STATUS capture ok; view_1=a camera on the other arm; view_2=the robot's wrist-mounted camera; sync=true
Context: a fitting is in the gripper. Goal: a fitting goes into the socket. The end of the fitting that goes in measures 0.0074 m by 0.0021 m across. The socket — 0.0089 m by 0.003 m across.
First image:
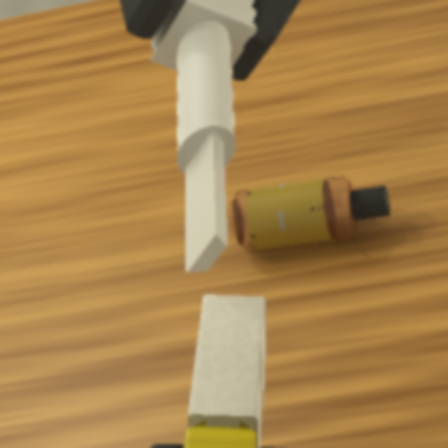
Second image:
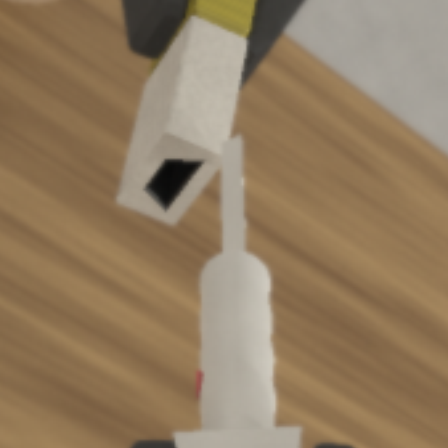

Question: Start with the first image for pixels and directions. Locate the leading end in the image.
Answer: (209, 256)
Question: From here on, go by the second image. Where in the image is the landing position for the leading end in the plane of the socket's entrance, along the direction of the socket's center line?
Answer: (236, 138)
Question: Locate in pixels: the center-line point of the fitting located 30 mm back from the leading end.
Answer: (237, 402)
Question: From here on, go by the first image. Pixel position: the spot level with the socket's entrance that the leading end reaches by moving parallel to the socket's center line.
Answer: (207, 273)
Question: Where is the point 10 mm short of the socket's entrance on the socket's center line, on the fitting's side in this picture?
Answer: (240, 280)
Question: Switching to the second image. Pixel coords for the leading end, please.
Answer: (232, 159)
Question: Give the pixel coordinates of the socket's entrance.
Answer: (169, 180)
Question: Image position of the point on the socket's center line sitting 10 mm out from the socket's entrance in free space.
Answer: (153, 255)
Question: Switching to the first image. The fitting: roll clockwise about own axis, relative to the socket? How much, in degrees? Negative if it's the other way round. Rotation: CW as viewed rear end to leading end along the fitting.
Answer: -28
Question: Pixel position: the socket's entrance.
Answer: (234, 338)
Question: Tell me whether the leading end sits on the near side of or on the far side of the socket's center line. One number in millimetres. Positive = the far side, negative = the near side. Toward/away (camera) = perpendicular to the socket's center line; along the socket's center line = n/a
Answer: -9.6
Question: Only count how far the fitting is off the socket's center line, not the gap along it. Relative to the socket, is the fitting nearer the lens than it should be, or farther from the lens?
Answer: Nearer
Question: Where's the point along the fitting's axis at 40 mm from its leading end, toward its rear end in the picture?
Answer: (203, 29)
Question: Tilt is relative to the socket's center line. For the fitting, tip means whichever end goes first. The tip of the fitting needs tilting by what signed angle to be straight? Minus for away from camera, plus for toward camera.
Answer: +8°
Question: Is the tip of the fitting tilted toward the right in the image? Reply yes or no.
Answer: yes
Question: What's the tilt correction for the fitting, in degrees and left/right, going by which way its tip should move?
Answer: 6° left
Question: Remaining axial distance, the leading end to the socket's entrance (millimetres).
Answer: 2.9 mm
